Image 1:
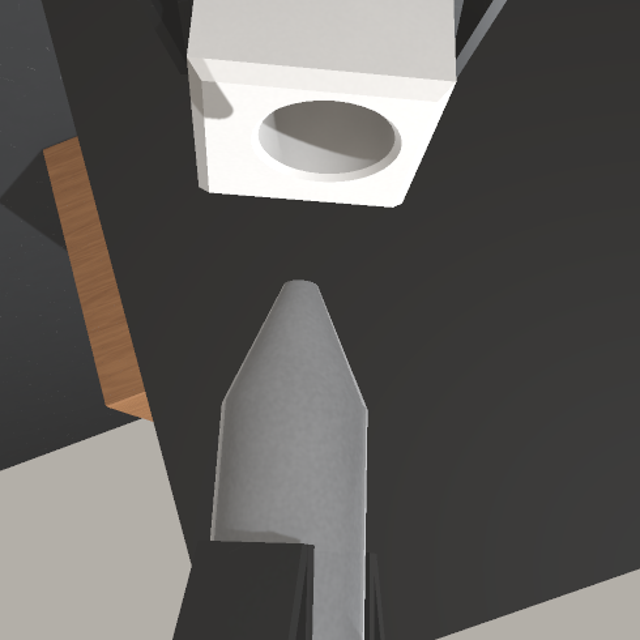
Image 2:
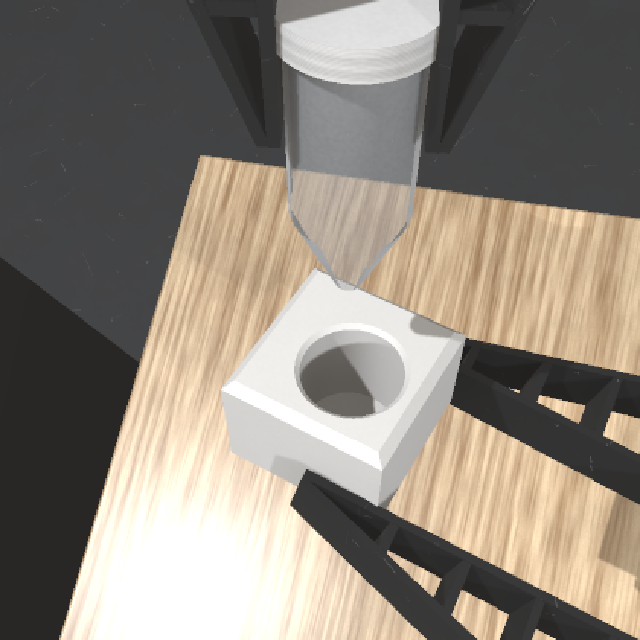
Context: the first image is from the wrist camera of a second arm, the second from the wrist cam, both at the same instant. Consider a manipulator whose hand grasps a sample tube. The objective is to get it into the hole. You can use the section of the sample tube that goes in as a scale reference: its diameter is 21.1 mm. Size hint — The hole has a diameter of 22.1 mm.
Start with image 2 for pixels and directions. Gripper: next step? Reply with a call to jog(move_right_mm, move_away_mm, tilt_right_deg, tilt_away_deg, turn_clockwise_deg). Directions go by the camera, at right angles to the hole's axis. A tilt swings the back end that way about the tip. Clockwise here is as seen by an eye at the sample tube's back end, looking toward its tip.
jog(1.7, -4.0, 0, 0, 0)
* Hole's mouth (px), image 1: [326, 145]
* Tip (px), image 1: [300, 286]
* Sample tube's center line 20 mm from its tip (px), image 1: [294, 415]
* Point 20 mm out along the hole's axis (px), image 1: [321, 258]
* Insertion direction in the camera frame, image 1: [0.04, -0.93, 0.36]
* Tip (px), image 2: [348, 279]
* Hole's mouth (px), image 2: [352, 369]
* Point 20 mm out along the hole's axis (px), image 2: [355, 308]
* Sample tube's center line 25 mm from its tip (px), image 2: [351, 178]
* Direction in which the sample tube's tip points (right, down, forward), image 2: [-0.02, 0.53, 0.85]
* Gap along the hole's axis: 23.4 mm
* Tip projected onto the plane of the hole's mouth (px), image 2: [345, 353]
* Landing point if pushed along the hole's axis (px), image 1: [307, 154]
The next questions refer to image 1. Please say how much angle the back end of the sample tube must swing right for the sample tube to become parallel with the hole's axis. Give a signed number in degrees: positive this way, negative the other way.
0
